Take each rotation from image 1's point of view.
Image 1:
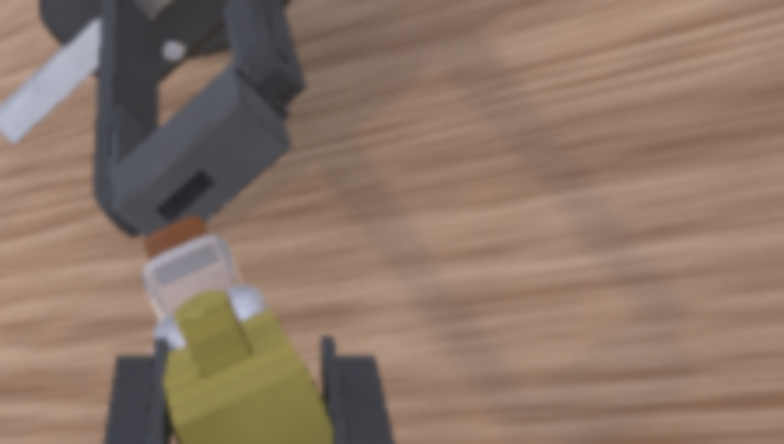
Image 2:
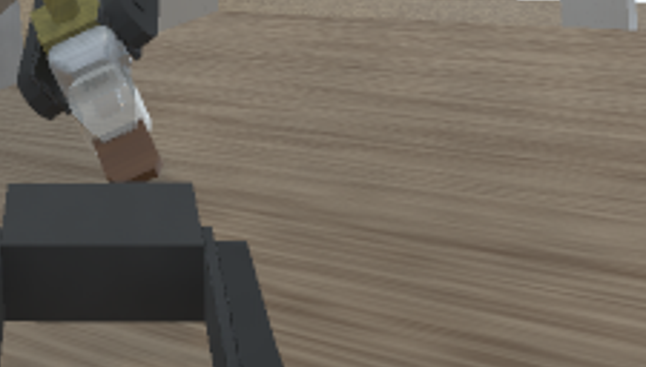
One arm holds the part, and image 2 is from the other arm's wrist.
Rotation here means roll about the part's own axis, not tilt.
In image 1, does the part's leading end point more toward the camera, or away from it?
Away
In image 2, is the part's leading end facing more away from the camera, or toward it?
Toward
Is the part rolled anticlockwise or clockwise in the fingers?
Anticlockwise
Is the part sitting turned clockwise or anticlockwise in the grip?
Anticlockwise
